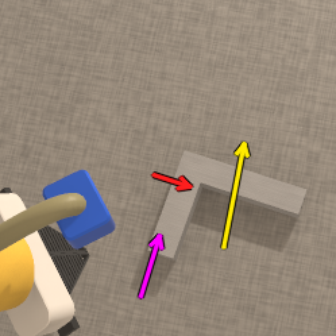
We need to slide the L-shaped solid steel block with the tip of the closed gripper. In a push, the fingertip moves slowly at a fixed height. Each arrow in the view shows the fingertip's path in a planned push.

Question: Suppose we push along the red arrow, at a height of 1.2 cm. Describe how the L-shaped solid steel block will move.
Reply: It slides along with almost no turn.
